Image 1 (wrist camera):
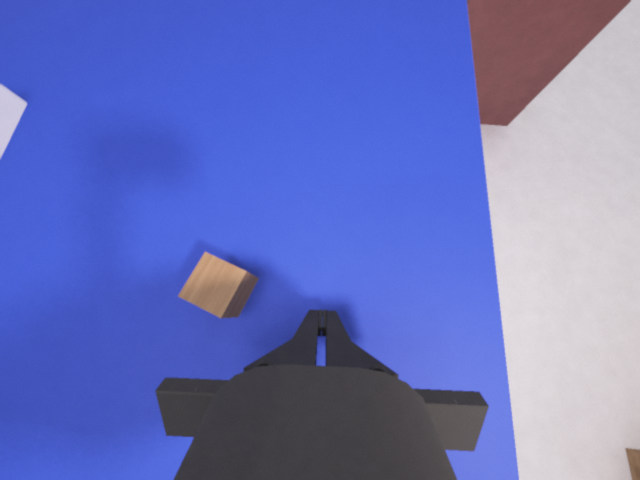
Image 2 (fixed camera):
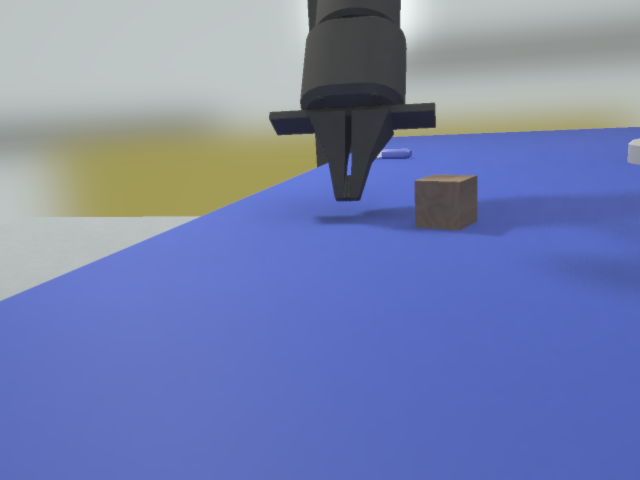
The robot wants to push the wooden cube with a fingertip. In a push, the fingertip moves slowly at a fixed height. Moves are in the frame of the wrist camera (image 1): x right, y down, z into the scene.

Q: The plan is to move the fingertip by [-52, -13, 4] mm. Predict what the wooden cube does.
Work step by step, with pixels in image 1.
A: The push goes from [322, 313] to [233, 289].
In image 1, it goes mostly left.
The center of mass is at [222, 286].
The push's line passes through the center of mass.
Pushing left, through the center of mass, slides it with almost no turn.
Answer: It slides along with almost no turn.
